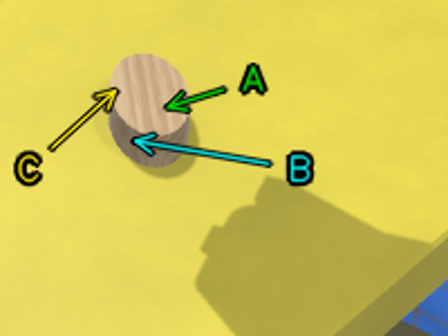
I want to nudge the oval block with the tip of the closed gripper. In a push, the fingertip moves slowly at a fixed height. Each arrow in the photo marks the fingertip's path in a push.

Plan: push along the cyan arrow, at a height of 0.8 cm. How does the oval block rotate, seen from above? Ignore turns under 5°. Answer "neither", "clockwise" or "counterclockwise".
clockwise
